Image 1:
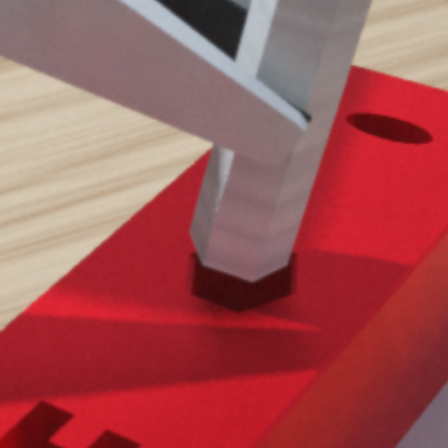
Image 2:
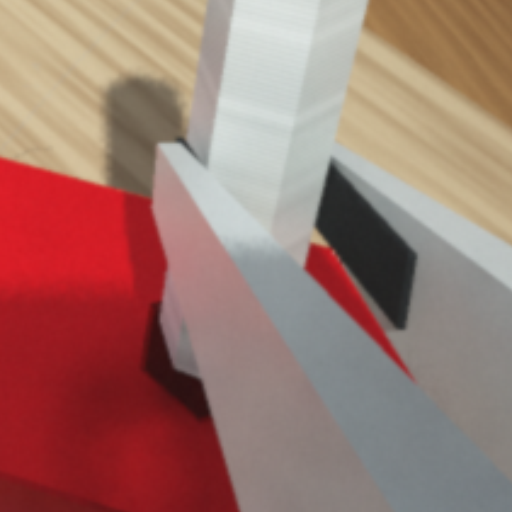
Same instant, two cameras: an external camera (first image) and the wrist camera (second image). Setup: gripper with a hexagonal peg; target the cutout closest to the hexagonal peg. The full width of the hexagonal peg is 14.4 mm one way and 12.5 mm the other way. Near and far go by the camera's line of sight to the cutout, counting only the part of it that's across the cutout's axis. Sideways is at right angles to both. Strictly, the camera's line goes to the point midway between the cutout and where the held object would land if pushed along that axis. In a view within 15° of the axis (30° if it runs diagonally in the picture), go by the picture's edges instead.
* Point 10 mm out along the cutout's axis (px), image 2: (228, 317)
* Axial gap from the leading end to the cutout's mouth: 4.5 mm
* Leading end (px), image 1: (237, 248)
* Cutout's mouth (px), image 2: (207, 353)
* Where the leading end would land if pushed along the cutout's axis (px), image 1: (239, 273)
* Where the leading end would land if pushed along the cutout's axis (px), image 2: (210, 356)
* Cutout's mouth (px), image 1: (242, 273)

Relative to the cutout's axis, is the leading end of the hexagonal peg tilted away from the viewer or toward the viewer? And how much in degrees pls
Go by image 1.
Away, 1°

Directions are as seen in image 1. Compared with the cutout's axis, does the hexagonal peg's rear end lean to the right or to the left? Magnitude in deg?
Right, 15°

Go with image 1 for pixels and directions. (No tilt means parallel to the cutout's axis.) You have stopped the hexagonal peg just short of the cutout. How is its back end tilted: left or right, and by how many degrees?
Right, 15°

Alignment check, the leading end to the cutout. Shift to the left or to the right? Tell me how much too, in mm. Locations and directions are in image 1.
Right, 0.4 mm

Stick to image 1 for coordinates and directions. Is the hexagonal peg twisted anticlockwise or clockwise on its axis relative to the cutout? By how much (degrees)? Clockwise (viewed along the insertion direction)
Anticlockwise, 19°
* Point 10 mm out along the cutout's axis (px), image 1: (239, 215)
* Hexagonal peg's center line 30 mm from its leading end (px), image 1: (291, 67)
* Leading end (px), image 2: (218, 341)

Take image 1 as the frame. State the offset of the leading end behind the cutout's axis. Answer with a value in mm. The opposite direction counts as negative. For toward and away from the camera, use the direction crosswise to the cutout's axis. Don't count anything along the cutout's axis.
-0.1

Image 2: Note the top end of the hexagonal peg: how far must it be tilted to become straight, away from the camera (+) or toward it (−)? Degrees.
-10°

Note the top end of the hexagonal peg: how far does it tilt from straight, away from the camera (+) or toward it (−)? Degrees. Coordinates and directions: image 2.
10°

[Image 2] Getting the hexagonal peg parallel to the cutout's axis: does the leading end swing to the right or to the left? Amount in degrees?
Left, 11°

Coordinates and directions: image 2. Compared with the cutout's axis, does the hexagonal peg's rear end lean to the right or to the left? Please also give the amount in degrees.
Left, 11°
